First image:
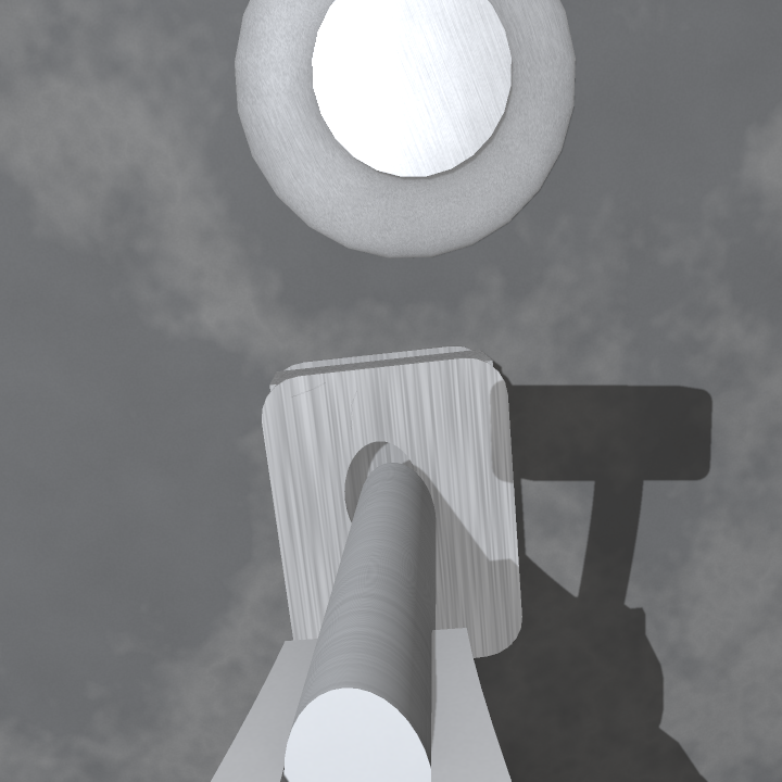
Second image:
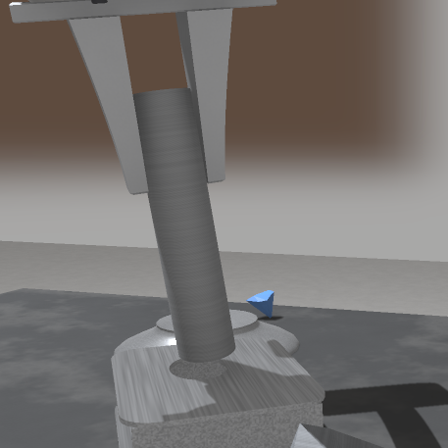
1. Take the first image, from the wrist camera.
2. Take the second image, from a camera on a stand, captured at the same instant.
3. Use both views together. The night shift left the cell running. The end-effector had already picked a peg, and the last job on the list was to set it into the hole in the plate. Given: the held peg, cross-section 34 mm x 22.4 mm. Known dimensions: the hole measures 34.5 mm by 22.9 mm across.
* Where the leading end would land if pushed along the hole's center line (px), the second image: x=208, y=369
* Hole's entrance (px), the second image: x=198, y=367
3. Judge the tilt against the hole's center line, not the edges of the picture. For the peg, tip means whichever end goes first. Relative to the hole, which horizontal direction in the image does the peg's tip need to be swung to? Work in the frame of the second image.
Left
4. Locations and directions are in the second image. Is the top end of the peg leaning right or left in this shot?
Left.
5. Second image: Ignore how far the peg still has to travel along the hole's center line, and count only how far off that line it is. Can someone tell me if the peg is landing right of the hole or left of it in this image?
It's landing right of it.
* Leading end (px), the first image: x=397, y=517
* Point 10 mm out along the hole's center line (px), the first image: x=384, y=508
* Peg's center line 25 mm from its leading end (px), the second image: x=196, y=290
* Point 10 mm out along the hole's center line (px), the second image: x=197, y=343
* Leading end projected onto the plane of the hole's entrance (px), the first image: x=395, y=507
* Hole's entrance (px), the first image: x=383, y=496
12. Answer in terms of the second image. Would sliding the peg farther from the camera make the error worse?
No
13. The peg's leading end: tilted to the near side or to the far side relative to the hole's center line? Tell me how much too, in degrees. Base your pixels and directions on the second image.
1 degree to the far side
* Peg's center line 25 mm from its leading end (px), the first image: x=391, y=556
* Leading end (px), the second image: x=207, y=350
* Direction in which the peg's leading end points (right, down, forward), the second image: [0.12, 0.97, 0.21]
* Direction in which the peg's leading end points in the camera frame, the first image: [0.07, -0.22, 0.97]
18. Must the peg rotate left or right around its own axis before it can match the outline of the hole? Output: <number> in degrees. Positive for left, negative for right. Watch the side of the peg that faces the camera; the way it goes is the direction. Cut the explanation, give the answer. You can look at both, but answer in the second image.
1
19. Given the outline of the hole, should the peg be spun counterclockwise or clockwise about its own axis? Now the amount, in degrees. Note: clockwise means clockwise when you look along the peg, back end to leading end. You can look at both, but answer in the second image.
1 degree clockwise
